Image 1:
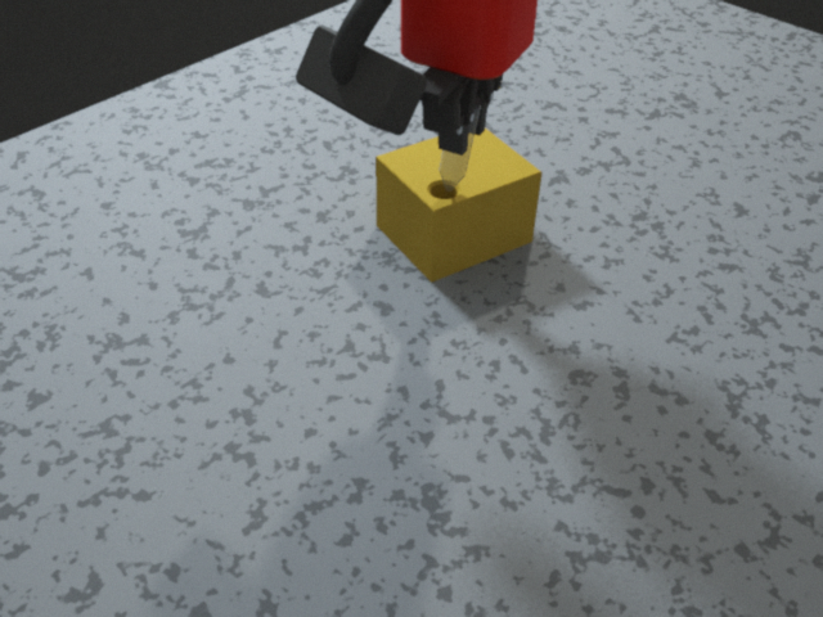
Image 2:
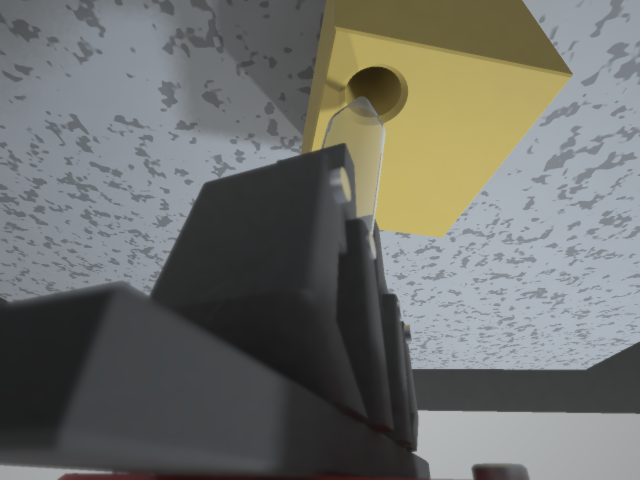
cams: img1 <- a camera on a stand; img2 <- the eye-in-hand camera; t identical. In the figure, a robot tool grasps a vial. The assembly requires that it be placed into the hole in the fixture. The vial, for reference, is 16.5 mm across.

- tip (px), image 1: (448, 189)
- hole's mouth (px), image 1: (443, 189)
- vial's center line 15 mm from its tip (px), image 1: (452, 170)
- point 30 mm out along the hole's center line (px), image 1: (446, 147)
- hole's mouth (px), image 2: (373, 97)
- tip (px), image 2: (362, 102)
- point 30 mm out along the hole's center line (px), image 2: (380, 166)
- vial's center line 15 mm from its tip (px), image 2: (355, 133)
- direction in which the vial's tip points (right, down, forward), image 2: [0.19, -0.80, 0.57]
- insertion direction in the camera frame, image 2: [0.03, -0.82, 0.57]
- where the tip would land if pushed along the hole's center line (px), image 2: (361, 99)
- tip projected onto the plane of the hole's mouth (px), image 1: (448, 191)
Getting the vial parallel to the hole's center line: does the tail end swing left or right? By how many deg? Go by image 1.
left, 6 degrees
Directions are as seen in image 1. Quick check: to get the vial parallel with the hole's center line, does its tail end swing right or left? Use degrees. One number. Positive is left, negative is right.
+6
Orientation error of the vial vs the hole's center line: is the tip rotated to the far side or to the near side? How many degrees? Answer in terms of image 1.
far side, 7 degrees
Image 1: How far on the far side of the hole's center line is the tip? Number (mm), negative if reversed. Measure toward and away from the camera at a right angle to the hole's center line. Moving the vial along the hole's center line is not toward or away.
-2
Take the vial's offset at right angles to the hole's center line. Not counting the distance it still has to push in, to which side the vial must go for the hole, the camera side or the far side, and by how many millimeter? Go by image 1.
To the far side, 2 mm.
